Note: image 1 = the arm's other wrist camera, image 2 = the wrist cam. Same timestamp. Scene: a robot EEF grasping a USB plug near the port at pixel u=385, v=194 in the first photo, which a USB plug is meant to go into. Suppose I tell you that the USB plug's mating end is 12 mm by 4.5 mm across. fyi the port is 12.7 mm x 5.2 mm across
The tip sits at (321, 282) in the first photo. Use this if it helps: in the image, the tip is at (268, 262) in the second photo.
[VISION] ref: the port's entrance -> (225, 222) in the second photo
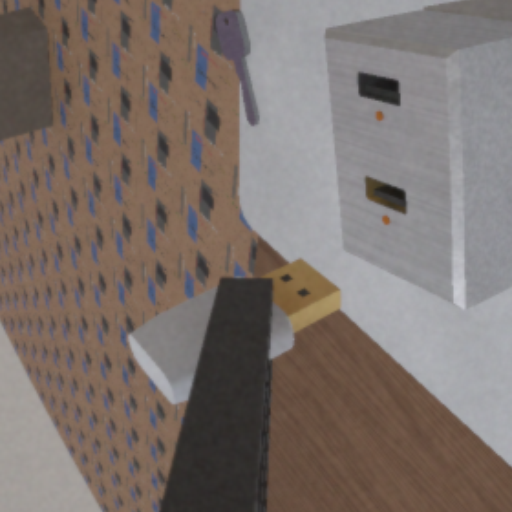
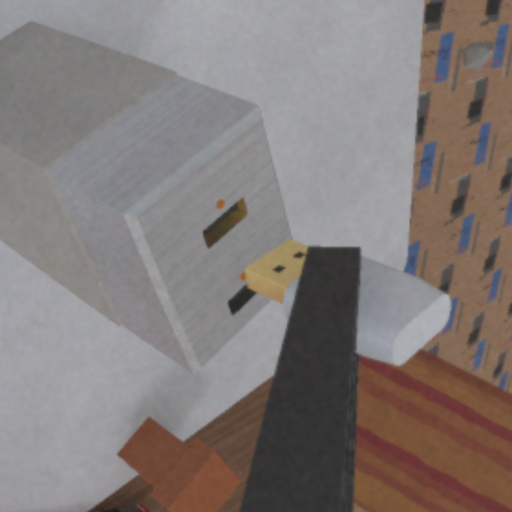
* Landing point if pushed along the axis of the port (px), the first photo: (416, 243)
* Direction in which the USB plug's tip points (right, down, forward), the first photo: [0.81, -0.40, 0.42]
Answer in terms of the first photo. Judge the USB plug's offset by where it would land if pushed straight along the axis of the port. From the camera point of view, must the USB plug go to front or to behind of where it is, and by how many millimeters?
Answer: To behind, 4 mm
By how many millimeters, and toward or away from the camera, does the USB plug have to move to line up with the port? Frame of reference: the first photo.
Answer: 4 mm away from the camera.
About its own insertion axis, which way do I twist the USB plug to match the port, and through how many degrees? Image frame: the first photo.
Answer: Counterclockwise, through 11 degrees.
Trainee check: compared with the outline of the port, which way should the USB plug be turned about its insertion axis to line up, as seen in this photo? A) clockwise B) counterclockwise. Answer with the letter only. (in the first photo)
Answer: B
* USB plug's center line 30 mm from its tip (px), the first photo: (177, 355)
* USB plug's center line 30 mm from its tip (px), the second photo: (397, 318)
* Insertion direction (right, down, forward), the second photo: [-0.79, -0.36, 0.49]
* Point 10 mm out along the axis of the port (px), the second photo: (259, 239)
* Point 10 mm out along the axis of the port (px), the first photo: (345, 209)
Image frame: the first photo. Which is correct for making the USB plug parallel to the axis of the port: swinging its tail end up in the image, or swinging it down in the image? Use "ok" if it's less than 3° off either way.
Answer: Up
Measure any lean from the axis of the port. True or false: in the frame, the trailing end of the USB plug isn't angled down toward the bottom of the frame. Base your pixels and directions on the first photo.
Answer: False
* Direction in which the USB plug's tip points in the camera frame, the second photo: [-0.78, -0.29, 0.55]
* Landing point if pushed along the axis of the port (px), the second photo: (187, 220)
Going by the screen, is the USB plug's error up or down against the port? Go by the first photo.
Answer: The error is down on the screen.
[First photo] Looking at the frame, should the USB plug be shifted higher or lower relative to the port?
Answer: Higher
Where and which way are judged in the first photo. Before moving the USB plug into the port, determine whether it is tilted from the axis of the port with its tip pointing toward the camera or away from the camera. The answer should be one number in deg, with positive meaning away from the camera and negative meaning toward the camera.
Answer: -3
